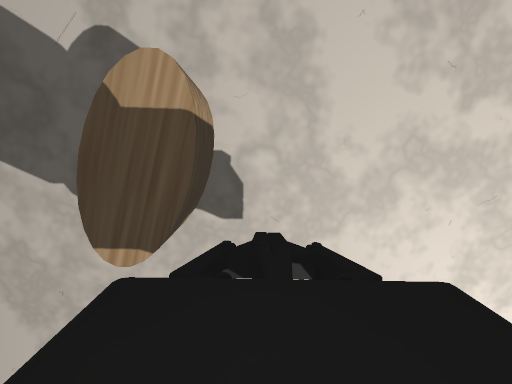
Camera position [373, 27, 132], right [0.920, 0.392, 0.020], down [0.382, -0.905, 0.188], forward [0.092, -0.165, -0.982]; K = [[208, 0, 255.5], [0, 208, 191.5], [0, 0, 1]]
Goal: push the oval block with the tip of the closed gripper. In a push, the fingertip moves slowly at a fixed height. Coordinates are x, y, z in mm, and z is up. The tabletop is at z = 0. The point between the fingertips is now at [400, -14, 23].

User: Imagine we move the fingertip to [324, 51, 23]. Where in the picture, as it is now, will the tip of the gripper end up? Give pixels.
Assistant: [176, 63]

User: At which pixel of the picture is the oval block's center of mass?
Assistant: [157, 164]

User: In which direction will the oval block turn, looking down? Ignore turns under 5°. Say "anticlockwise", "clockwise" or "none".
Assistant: anticlockwise

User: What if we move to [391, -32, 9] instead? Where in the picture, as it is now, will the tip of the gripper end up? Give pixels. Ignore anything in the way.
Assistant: [241, 251]

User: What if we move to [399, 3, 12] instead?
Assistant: [276, 208]

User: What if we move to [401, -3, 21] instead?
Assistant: [277, 223]

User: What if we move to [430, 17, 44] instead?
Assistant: [361, 225]
